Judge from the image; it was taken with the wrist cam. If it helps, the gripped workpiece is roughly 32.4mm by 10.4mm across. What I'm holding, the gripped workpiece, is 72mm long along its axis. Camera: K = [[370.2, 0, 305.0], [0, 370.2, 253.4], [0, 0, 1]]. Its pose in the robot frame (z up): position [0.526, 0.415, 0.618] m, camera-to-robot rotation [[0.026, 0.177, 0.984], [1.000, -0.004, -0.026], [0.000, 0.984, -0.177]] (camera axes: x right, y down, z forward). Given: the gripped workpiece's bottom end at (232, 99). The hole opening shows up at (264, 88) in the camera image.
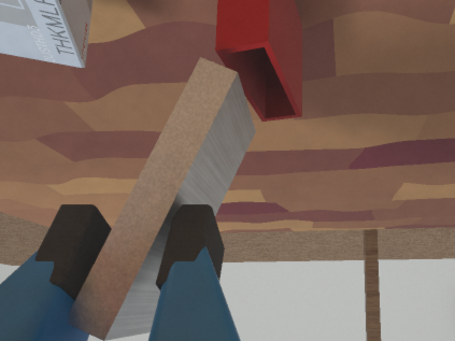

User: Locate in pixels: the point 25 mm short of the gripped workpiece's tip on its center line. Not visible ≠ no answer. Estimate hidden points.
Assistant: (195, 173)
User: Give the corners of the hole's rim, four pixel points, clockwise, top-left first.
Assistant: (224, 54), (264, 47), (296, 114), (265, 118)
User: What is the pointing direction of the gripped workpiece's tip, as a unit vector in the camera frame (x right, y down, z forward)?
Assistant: [0.40, -0.91, 0.12]
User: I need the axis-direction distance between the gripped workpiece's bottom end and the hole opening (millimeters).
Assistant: 6
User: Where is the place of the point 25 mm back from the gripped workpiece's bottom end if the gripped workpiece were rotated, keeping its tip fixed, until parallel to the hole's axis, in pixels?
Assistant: (229, 179)
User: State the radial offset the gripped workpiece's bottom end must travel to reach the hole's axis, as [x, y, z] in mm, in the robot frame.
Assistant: [4.1, 9.0, 0.0]
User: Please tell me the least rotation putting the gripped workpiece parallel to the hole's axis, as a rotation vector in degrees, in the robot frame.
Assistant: [-24, -2, 0]
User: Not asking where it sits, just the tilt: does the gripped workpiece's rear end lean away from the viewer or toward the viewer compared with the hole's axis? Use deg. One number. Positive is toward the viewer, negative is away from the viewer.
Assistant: -7
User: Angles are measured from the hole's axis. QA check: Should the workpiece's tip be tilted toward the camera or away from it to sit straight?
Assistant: The tip should be tilted 7° away from the camera.
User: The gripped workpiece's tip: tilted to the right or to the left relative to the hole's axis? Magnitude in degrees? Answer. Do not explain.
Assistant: 23° right
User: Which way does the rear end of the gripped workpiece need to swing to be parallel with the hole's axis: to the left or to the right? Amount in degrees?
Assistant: 23° right
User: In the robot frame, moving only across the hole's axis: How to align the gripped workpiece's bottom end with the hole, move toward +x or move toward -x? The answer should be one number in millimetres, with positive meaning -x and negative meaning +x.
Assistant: -4
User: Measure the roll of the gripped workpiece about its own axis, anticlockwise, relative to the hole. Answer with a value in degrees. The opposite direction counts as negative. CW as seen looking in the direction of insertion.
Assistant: -13
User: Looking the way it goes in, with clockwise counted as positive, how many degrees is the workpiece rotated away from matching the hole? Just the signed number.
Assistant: +13
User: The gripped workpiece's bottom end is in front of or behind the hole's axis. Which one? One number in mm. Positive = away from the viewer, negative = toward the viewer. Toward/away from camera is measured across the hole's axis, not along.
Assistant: -2
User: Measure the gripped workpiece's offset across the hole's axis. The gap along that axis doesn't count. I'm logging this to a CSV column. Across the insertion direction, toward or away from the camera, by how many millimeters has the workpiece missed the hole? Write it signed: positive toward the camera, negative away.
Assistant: 2
